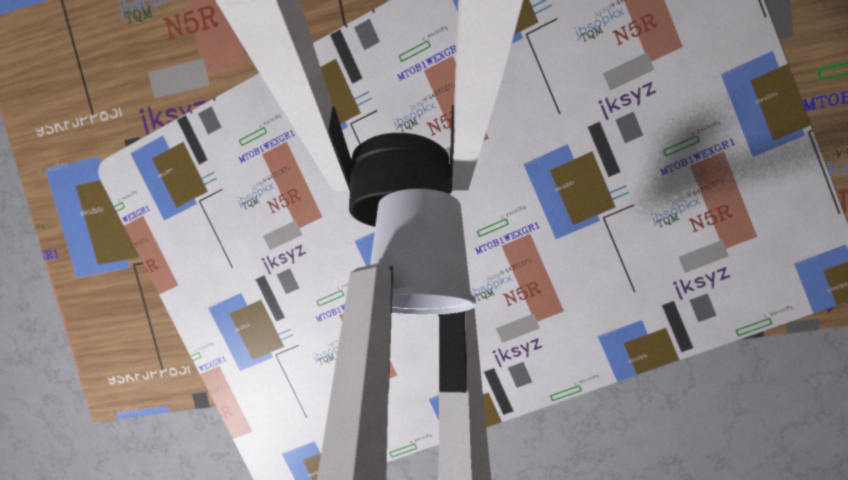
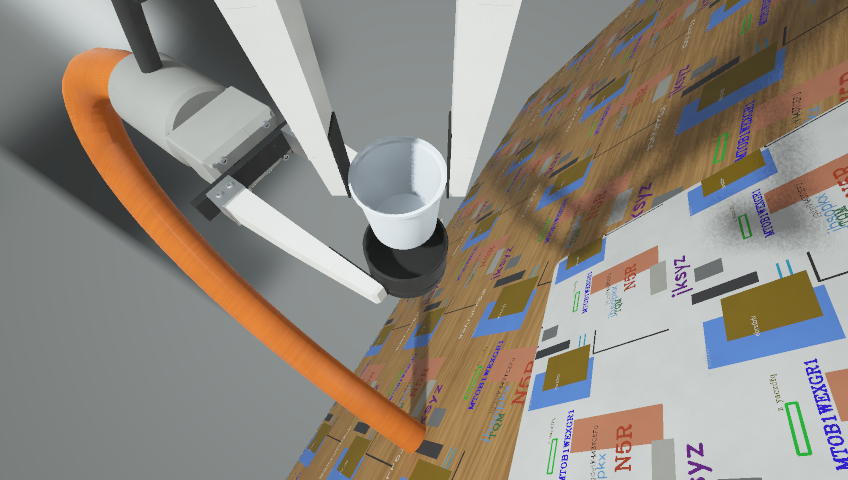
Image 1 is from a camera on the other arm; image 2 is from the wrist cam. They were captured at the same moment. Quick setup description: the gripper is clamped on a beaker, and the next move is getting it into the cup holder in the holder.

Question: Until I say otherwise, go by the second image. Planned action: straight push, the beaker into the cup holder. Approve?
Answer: No. Shift the beaker 11.2 mm toward the viewer. Then slide it straight in.
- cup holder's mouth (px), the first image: x=400, y=213
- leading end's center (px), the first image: x=419, y=207
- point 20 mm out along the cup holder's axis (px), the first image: x=399, y=261
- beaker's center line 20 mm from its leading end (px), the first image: x=419, y=256
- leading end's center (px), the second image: x=404, y=220
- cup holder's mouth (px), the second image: x=405, y=241
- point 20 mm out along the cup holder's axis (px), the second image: x=403, y=220
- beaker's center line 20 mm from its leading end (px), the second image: x=400, y=198
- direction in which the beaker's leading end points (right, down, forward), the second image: [0.03, 0.45, 0.89]
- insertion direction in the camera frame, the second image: [0.01, 0.45, 0.90]
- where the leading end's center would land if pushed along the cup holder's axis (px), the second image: x=404, y=220
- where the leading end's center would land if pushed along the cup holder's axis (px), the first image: x=419, y=206
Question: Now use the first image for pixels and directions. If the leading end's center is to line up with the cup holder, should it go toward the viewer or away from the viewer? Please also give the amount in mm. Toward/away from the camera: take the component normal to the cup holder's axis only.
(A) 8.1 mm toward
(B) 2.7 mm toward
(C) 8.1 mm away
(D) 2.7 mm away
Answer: C
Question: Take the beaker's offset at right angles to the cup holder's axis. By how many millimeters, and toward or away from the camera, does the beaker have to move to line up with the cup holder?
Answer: 8.1 mm away from the camera.
